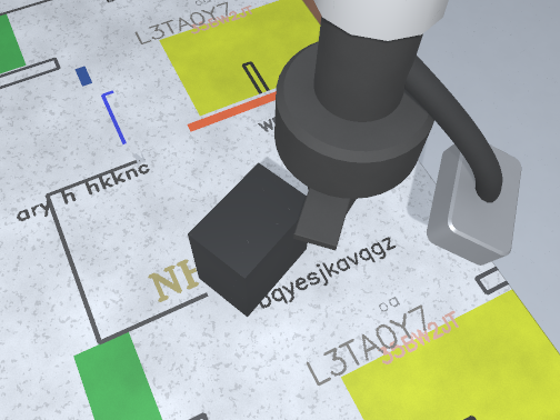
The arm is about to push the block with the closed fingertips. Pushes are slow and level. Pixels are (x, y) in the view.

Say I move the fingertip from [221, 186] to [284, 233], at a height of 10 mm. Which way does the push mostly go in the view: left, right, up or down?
right

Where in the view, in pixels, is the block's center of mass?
[252, 242]

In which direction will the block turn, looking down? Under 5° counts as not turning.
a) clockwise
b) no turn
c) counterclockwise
a
